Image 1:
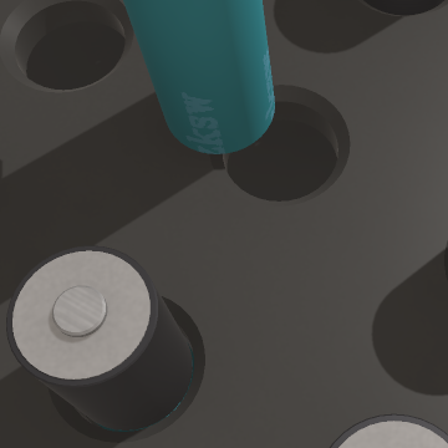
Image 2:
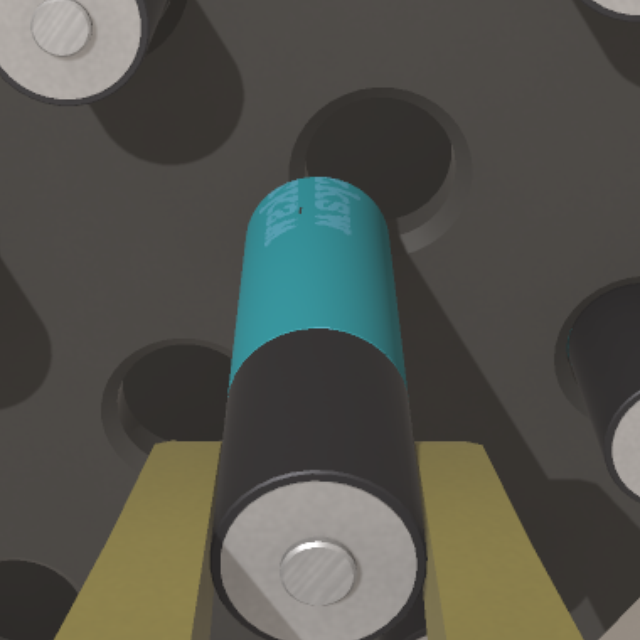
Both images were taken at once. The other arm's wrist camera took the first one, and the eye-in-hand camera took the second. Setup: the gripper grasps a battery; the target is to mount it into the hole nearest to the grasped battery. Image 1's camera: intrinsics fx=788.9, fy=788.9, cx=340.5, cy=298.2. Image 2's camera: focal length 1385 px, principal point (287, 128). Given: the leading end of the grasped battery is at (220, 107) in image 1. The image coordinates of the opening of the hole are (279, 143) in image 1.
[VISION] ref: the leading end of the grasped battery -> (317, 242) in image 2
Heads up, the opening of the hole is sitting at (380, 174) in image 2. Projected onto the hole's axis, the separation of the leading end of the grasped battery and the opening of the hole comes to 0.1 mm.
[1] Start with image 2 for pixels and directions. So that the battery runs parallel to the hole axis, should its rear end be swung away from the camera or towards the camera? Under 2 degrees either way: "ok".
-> ok

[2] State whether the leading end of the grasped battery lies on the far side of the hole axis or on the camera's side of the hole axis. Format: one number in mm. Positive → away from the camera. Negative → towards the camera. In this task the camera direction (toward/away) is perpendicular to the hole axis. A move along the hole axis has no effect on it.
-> 8.7

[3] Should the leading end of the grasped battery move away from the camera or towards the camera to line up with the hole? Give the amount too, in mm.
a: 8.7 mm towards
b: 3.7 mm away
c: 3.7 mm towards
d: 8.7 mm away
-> a
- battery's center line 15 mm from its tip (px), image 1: (206, 48)
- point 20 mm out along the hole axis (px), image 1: (269, 65)
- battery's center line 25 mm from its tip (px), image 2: (317, 336)
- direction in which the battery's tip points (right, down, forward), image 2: [0.02, -0.34, 0.94]
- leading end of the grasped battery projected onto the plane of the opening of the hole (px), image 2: (317, 241)
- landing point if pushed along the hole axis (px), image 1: (220, 108)
